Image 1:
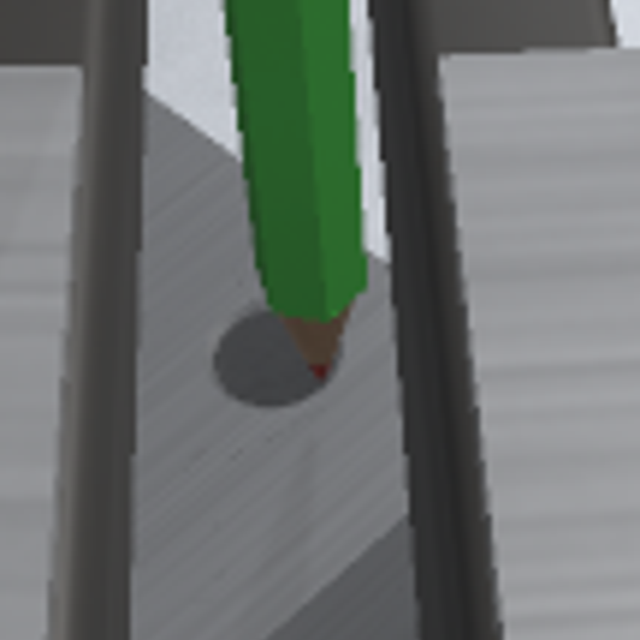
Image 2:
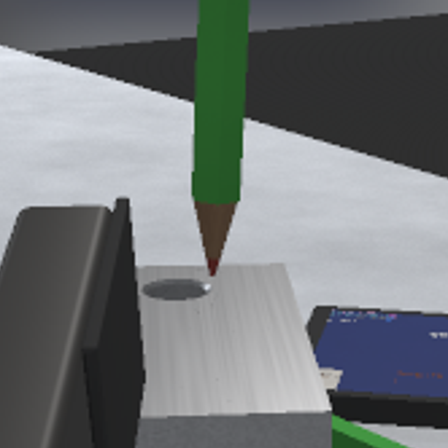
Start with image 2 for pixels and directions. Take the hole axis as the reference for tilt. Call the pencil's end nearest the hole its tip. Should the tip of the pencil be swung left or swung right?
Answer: It should be swung right.
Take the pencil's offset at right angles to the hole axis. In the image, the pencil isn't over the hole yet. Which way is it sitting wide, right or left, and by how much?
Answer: Right, 6.3 mm
